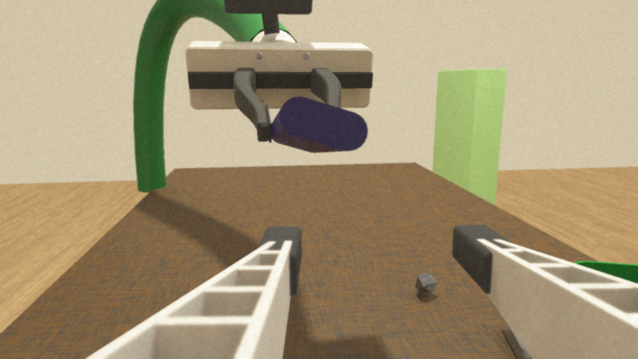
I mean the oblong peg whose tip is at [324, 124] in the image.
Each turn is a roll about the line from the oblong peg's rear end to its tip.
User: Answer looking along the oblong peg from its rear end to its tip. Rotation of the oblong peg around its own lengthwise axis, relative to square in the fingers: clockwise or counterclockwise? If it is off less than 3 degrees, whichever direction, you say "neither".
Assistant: Counterclockwise
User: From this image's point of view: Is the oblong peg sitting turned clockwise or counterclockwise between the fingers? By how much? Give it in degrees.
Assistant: Clockwise, 17 degrees
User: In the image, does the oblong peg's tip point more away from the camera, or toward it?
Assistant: Toward
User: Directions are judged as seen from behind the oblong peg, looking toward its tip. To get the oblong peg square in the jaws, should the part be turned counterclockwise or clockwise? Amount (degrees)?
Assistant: Clockwise, 17 degrees
